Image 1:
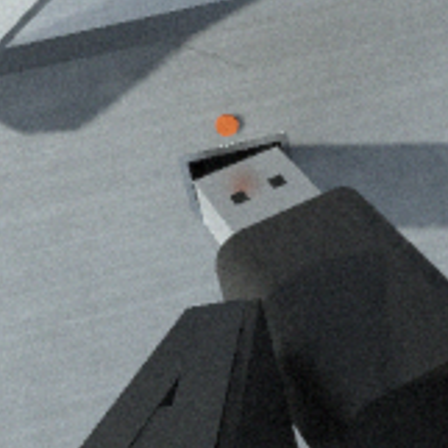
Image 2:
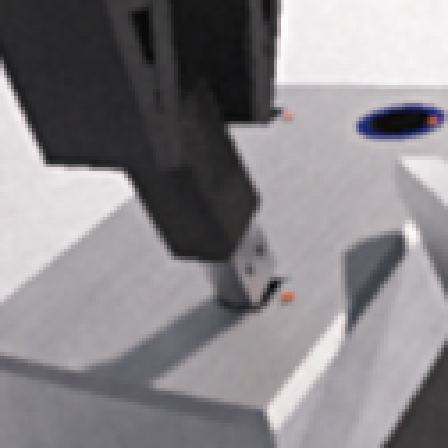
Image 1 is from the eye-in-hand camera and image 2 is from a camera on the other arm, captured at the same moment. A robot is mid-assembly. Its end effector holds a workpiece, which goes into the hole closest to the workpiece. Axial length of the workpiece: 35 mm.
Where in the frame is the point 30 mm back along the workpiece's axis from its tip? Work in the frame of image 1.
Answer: (400, 386)
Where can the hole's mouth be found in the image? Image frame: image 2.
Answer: (247, 292)
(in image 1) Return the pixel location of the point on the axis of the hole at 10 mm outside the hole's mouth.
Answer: (246, 251)
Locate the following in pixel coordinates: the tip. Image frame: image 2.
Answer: (245, 284)
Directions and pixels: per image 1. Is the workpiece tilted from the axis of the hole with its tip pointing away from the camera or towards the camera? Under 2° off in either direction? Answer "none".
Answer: Away
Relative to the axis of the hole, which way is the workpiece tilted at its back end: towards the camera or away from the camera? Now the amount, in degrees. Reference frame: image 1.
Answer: Towards, 3°
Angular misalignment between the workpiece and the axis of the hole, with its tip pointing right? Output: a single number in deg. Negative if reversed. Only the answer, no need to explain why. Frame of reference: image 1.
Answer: -19
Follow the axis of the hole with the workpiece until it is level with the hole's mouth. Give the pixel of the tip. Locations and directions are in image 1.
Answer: (243, 189)
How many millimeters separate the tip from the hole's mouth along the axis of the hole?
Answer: 1.4 mm
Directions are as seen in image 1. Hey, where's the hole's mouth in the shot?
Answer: (242, 188)
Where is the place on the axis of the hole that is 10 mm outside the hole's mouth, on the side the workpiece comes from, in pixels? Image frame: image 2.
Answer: (235, 231)
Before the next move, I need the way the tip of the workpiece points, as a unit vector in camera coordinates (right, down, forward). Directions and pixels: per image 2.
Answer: [0.40, 0.71, 0.58]
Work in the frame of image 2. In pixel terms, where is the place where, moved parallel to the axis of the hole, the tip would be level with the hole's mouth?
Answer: (247, 292)
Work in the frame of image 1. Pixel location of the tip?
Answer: (243, 197)
